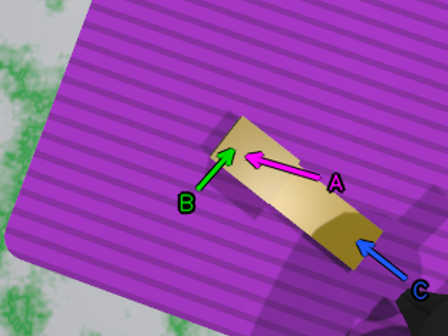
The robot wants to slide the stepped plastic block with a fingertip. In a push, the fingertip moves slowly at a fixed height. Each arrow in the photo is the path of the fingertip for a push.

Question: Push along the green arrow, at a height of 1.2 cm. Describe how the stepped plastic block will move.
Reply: It slides, and turns clockwise by about 20° (seen from above).
